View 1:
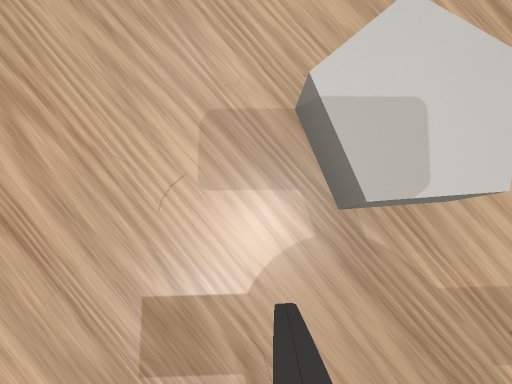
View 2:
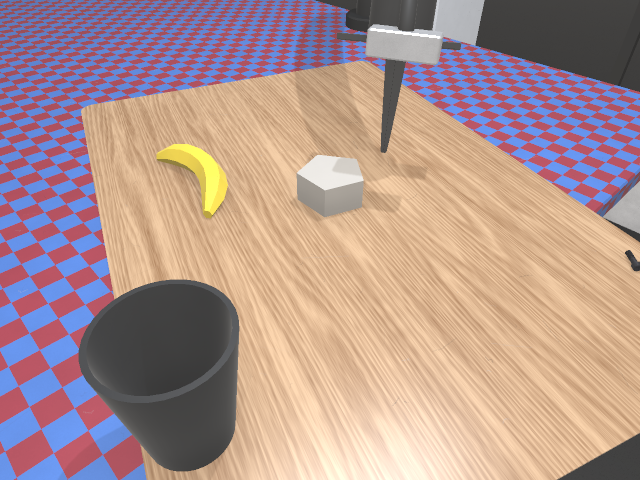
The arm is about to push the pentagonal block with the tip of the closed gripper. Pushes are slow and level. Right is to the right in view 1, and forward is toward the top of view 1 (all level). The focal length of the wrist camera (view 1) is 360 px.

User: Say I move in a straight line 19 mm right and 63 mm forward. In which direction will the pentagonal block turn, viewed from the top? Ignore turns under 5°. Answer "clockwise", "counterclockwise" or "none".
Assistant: clockwise

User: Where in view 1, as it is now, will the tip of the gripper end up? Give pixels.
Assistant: (344, 91)

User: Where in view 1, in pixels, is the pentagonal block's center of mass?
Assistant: (402, 117)
